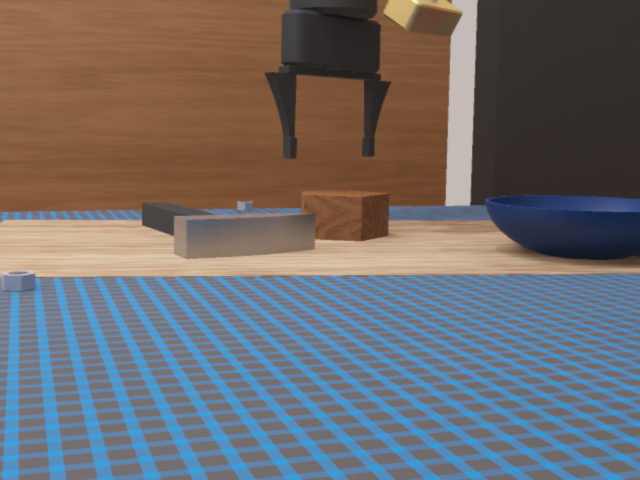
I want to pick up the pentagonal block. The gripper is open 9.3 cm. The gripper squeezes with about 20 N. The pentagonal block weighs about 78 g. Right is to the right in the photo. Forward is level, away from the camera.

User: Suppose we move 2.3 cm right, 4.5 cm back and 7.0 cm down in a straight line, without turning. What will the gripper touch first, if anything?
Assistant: The pentagonal block
